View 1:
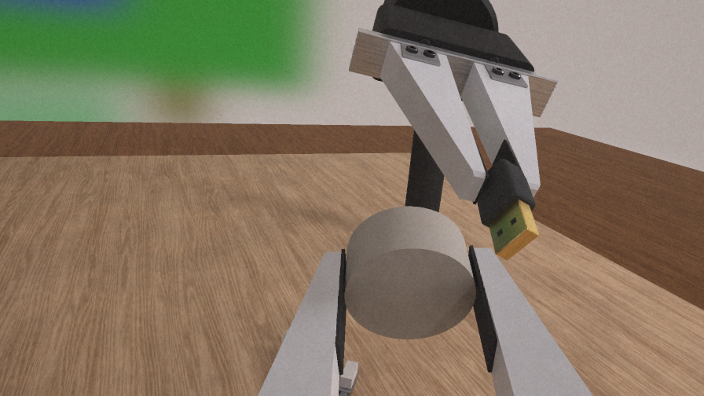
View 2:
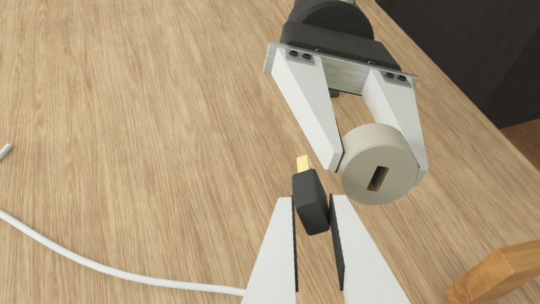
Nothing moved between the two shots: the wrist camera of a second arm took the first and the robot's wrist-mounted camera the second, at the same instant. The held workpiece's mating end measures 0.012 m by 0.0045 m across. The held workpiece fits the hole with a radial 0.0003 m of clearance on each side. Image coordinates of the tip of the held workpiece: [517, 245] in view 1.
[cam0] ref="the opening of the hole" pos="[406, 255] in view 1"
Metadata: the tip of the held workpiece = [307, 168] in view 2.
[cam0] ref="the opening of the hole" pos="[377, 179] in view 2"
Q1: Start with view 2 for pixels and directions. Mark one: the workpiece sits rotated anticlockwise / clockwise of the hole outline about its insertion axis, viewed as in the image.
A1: anticlockwise
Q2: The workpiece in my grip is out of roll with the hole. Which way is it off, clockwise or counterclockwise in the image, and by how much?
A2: Counterclockwise, by 35°.
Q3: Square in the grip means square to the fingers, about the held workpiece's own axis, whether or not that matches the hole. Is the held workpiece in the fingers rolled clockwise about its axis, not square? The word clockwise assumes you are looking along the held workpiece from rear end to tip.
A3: no
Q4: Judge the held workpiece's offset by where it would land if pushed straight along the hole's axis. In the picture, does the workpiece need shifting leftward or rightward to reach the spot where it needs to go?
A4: It needs shifting rightward.
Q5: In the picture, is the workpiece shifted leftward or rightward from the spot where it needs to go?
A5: It's shifted leftward.
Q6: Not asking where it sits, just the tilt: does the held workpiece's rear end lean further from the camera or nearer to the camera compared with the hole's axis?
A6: nearer
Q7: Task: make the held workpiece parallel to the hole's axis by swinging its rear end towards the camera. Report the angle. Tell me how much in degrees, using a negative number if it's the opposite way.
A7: -4
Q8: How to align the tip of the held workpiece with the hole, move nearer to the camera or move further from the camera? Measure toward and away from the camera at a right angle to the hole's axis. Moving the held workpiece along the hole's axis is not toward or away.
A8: further
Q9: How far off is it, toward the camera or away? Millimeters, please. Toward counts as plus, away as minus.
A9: +14.8 mm
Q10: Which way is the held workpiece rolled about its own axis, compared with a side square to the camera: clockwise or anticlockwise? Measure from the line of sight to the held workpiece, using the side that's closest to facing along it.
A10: anticlockwise
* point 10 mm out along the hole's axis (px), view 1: [404, 230]
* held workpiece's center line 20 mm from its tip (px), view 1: [503, 196]
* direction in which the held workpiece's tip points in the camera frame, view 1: [-0.05, 0.64, -0.77]
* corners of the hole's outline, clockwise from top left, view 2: [377, 165], [389, 167], [377, 192], [366, 189]
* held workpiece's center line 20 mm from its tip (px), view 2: [311, 199]
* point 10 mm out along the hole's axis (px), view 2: [383, 195]
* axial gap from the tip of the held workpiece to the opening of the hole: 2.3 mm
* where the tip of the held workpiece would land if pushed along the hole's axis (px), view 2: [306, 164]
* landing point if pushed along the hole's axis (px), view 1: [519, 251]
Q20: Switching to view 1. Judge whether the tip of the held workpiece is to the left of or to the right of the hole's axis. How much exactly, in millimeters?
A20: 28.6 mm right
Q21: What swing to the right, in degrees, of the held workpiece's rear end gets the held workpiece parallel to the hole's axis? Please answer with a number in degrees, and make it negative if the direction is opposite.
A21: -3
